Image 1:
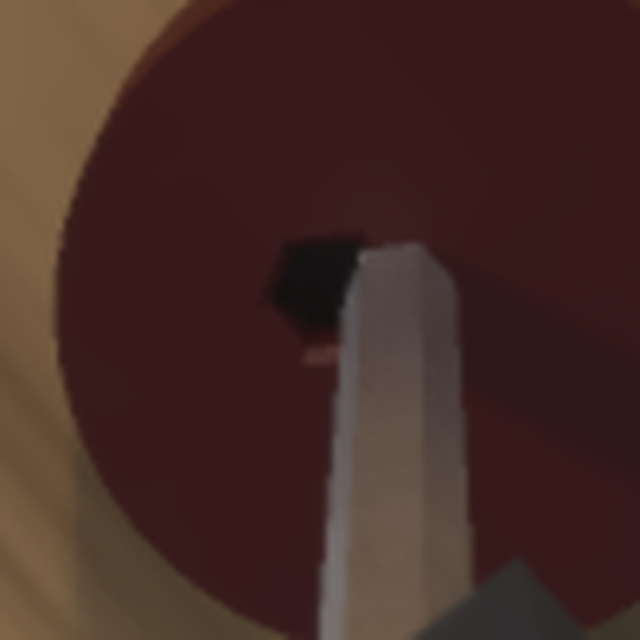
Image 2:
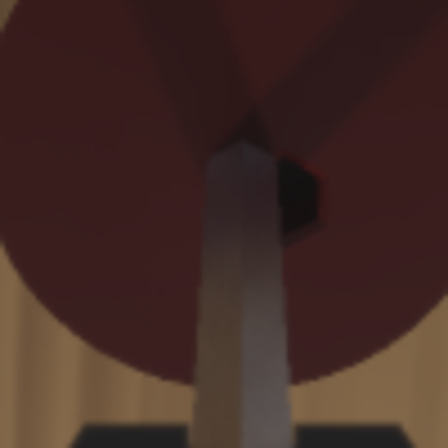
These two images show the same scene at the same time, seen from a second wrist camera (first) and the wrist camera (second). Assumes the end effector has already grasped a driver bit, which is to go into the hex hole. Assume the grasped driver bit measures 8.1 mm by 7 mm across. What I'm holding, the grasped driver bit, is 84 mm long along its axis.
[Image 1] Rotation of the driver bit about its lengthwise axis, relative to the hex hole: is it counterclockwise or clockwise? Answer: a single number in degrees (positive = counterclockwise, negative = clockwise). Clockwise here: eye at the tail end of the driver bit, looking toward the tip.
3

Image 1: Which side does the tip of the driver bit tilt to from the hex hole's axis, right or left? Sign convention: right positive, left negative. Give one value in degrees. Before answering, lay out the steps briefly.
Tip at (400, 290)
50 mm back along its center line: (397, 557)
If it were straight, that would be at (396, 555)
The difference has a component of 1.1 px right
At about 18.16 px/mm, that's 1.1 / 18.16 = 0.1 mm
Its tail end leans asin(0.1 / 50) = 0° that way
Answer: 0
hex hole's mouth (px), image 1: (331, 299)
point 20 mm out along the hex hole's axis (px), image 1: (322, 389)
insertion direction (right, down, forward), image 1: [0.00, -0.28, 0.96]
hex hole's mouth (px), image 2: (283, 200)
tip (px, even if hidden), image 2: (241, 176)
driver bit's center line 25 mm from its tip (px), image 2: (241, 259)
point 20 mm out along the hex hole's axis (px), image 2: (287, 267)
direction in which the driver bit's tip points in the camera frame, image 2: [0.00, -0.28, 0.96]
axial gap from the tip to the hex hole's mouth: 0.2 mm
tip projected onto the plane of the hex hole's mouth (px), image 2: (241, 176)
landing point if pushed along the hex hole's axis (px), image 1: (400, 290)
